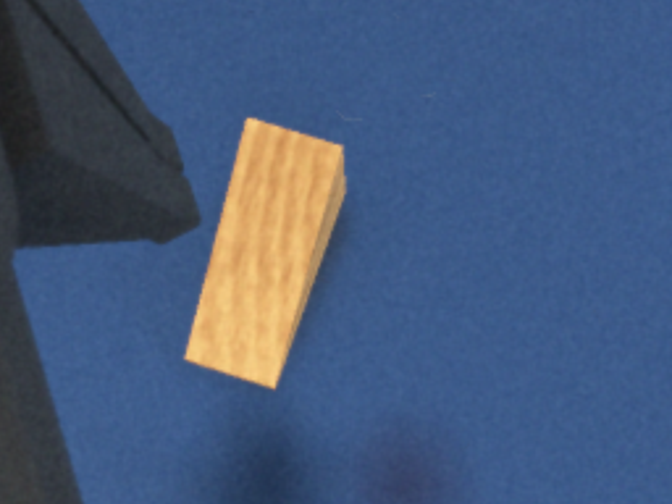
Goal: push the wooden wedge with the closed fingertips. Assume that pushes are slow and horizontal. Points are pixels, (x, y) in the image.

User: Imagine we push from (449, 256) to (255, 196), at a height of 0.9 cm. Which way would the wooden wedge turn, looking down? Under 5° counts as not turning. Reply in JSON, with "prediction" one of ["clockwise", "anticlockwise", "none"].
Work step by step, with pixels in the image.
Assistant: In the image, it goes mostly left.
The center of mass is at (273, 235).
The push's line passes above the center of mass.
Pushing left, above the center of mass, turns it counterclockwise.
Answer: {"prediction": "anticlockwise"}
